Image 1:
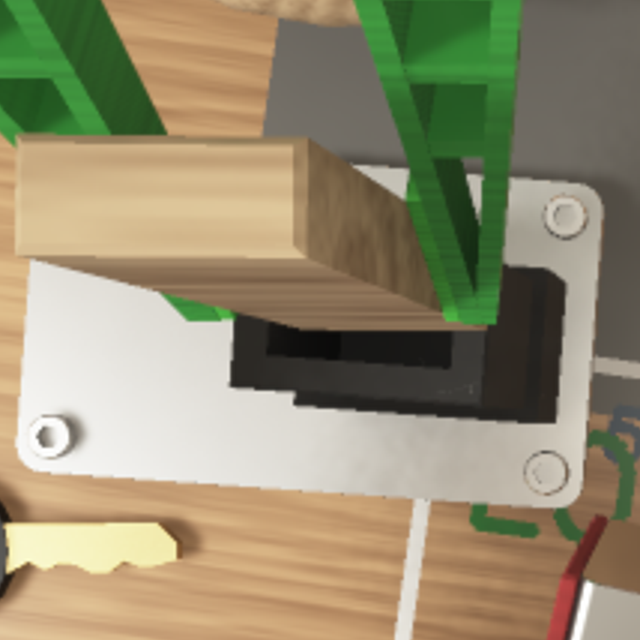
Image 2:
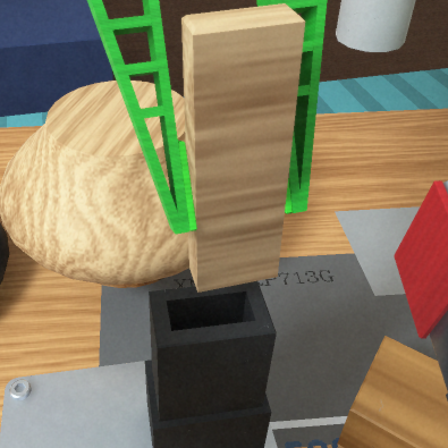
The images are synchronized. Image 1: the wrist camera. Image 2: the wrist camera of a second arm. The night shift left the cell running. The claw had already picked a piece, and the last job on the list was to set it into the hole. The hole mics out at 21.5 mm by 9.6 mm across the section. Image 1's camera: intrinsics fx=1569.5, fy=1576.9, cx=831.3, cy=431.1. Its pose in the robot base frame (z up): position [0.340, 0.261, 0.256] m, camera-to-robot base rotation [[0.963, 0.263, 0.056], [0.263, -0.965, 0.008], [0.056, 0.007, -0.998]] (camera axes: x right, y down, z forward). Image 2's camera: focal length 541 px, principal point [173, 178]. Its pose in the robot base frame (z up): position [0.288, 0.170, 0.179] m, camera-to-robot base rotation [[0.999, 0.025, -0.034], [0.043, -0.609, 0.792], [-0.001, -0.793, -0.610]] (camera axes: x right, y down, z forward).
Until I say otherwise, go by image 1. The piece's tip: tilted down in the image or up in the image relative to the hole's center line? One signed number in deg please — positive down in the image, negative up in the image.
1.3

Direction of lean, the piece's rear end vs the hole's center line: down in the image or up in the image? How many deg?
up, 1.3 degrees

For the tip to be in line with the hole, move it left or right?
left

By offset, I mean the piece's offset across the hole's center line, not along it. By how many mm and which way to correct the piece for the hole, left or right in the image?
6.3 mm left

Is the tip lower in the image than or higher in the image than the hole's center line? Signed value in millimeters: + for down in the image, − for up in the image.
-2.7

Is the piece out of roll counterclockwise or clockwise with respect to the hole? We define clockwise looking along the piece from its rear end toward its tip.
counterclockwise

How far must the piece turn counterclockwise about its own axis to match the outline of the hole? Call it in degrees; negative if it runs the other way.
-3.8

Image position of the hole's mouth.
[361, 321]

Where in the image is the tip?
[398, 292]

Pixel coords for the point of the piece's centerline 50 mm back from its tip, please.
[241, 228]

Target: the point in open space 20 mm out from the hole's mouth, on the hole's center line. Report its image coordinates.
[315, 309]

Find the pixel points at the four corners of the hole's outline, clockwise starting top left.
[272, 273], [456, 288], [450, 369], [266, 355]

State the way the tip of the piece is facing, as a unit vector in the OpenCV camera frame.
[-0.02, 0.02, 1.00]

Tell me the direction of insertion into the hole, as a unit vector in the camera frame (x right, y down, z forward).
[-0.06, -0.01, 1.00]

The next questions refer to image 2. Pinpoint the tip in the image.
[232, 274]

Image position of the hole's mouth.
[210, 310]

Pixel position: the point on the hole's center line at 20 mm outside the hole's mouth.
[213, 255]

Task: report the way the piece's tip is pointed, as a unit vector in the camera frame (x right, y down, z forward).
[0.04, 0.80, 0.60]

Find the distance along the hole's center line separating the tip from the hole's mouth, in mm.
9.2 mm

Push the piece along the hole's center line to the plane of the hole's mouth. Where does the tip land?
[230, 298]

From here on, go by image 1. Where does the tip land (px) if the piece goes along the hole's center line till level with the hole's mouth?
[415, 299]

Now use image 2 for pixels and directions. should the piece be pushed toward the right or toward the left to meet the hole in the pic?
toward the left

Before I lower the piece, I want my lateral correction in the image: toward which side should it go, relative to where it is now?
The left.

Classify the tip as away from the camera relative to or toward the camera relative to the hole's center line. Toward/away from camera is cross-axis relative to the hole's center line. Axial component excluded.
away

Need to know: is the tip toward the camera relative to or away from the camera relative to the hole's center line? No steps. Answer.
away
